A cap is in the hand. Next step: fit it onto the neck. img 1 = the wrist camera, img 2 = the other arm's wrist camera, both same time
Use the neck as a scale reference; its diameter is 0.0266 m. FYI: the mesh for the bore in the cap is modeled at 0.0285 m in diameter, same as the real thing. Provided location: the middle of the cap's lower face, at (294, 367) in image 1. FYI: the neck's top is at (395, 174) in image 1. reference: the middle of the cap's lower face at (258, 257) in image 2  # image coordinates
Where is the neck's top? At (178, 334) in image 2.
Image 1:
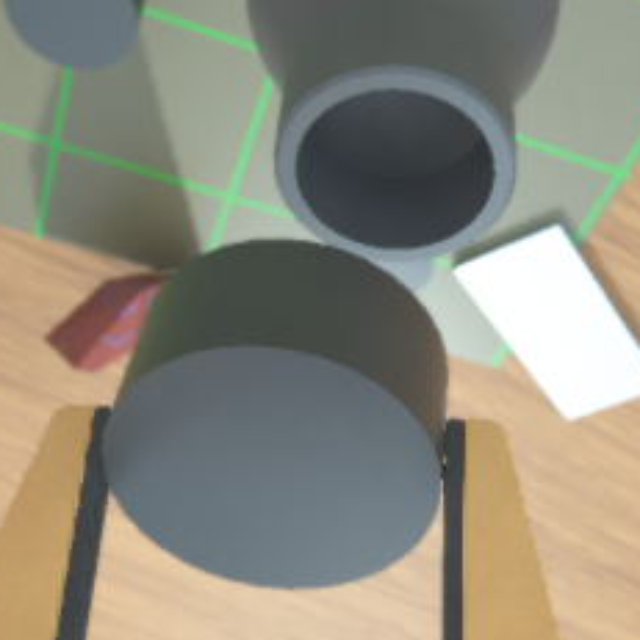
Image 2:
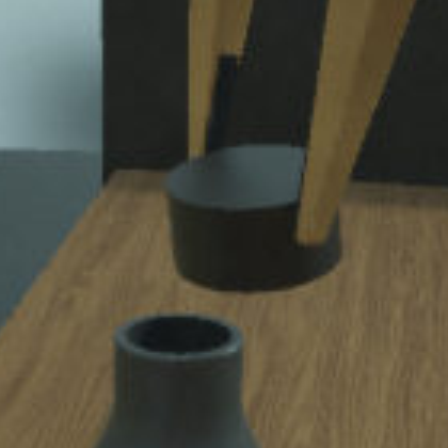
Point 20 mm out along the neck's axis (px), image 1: (389, 304)
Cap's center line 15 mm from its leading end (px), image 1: (275, 462)
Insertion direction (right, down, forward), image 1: [0.02, -0.80, 0.60]
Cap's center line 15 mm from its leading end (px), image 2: (252, 187)
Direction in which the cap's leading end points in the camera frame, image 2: [0.10, 0.84, 0.54]
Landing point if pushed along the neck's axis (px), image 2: (255, 340)
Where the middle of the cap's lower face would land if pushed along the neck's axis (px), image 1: (306, 255)
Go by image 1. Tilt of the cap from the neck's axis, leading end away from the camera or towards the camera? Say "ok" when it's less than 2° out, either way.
Away
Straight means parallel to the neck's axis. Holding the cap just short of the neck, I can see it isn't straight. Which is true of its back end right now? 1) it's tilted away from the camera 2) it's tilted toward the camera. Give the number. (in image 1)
2
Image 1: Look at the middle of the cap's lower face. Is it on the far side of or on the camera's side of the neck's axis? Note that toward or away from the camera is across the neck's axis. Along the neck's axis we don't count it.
Far side
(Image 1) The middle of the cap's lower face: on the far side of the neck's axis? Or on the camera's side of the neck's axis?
Far side
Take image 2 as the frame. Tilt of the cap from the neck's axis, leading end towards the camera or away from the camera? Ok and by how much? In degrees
Away, 6°
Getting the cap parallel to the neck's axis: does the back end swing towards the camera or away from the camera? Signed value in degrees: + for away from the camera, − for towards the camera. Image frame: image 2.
6
